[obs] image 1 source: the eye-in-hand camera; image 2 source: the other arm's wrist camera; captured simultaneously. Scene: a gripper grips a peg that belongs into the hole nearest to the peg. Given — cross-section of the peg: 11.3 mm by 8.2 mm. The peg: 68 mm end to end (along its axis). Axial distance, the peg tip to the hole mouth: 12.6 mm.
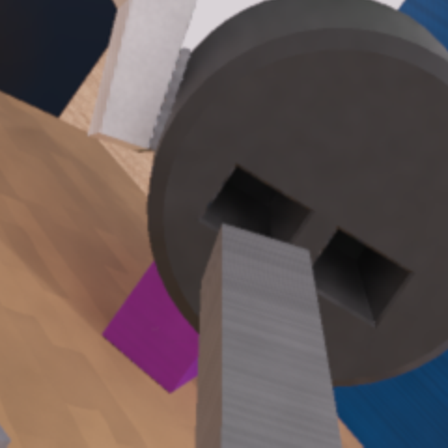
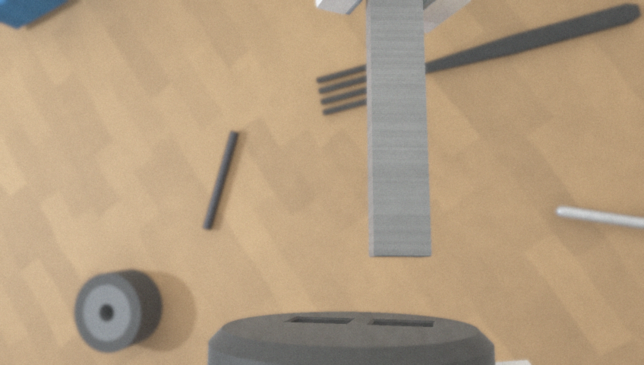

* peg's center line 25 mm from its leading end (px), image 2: (396, 137)
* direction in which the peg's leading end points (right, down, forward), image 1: [-0.01, -0.21, 0.98]
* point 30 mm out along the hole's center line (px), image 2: (398, 170)
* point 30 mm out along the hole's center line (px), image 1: (266, 314)
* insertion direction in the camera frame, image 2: [0.00, 0.99, -0.15]
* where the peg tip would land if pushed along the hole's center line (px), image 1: (251, 227)
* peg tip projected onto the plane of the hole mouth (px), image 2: (400, 321)
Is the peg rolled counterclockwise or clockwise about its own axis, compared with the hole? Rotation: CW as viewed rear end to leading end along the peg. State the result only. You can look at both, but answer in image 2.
counterclockwise
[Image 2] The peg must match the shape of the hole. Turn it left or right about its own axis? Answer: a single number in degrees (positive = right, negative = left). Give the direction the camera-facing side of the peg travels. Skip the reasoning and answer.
-14.5
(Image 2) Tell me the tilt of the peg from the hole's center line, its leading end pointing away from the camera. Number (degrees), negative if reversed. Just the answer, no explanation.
-1.4
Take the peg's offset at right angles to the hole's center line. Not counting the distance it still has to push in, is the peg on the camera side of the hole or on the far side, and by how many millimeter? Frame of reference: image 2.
On the far side, 1.8 mm.
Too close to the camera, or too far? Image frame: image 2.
Too far.
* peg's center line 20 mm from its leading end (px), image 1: (259, 343)
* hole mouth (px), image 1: (256, 215)
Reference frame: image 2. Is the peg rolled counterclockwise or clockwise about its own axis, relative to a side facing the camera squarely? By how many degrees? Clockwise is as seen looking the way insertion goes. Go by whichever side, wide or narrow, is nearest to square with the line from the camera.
10.2° counterclockwise
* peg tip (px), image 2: (399, 256)
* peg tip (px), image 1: (254, 265)
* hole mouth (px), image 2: (401, 322)
